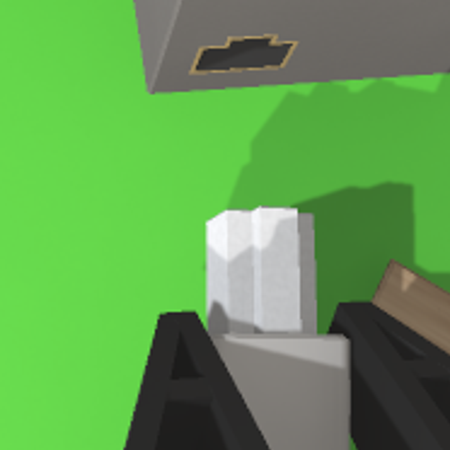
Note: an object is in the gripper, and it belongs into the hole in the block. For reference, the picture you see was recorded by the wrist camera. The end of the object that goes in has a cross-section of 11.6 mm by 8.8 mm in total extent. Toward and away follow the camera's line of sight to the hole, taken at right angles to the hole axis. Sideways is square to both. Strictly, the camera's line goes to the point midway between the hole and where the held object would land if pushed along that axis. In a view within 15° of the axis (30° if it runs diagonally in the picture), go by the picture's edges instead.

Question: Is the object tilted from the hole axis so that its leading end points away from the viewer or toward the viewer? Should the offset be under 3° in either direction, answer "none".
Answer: none
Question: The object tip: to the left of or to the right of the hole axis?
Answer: left
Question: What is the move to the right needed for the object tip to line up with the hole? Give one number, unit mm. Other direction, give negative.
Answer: 1.1
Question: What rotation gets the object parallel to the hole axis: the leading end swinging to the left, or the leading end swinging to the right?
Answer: left
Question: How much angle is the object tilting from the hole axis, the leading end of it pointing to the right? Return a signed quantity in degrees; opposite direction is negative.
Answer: 6
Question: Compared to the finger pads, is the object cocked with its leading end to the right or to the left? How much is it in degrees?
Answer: 4° right
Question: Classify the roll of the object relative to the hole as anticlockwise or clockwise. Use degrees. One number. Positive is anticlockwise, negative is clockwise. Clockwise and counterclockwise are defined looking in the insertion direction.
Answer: -10
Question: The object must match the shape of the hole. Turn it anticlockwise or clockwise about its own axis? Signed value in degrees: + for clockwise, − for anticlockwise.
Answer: -10
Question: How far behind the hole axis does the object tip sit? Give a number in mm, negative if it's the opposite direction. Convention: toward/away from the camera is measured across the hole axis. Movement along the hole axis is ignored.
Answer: -1.9
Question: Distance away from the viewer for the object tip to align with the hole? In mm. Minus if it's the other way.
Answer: 1.9
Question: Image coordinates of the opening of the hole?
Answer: [243, 57]
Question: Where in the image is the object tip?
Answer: [259, 216]
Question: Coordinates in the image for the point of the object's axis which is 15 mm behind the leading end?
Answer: [261, 340]
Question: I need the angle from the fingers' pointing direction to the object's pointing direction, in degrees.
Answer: 43
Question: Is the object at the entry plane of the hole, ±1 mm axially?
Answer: no
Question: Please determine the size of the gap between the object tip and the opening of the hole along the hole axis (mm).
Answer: 21.6
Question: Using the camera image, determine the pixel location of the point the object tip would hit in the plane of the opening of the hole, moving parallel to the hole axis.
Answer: [233, 53]
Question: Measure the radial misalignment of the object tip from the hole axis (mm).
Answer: 2.2
